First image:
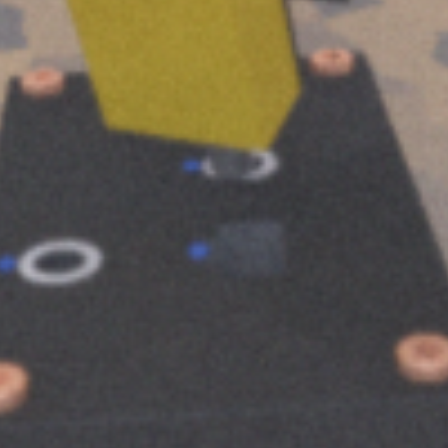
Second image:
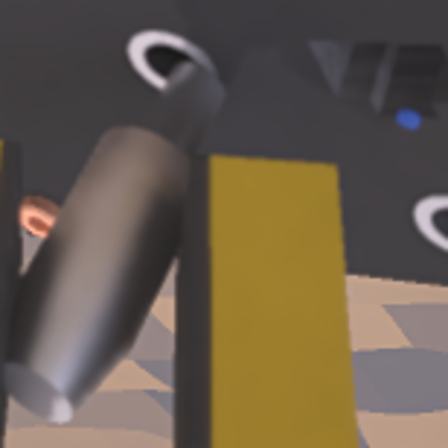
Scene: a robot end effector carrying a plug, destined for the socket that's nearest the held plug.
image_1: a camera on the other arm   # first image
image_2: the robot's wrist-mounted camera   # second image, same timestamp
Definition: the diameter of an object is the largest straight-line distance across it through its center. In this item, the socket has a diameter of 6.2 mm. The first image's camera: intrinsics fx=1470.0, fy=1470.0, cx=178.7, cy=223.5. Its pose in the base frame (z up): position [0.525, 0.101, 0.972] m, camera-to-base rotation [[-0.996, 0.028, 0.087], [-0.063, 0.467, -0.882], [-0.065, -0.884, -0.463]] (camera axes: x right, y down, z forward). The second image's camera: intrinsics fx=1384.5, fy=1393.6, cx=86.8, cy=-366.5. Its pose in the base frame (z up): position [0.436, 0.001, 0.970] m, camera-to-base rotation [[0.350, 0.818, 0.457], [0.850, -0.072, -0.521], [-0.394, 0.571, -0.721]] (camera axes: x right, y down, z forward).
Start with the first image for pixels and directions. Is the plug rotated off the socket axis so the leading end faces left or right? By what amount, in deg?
left, 4°
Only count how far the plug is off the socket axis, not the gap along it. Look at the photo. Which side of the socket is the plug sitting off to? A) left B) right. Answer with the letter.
A
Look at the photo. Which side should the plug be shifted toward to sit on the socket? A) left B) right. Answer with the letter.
B
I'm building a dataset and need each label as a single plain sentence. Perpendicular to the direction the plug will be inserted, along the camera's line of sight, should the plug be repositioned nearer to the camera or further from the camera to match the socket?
It should be repositioned further from the camera.
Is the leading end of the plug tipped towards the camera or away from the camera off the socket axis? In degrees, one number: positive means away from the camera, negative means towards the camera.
-3
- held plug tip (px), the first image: (230, 171)
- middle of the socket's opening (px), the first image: (239, 163)
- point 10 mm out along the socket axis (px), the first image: (235, 89)
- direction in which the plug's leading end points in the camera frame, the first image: [-0.01, 0.91, 0.42]
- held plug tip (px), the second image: (201, 77)
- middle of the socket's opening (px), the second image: (173, 64)
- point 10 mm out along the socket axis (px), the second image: (134, 152)
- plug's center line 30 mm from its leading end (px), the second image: (51, 359)
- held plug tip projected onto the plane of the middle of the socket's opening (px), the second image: (202, 74)
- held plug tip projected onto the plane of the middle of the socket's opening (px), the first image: (230, 174)
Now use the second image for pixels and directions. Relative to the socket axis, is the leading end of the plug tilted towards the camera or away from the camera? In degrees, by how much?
away, 2°
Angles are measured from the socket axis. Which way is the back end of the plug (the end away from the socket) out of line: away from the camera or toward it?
Toward it
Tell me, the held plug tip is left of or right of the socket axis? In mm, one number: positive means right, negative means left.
3.0
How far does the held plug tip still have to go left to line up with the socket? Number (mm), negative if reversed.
3.0
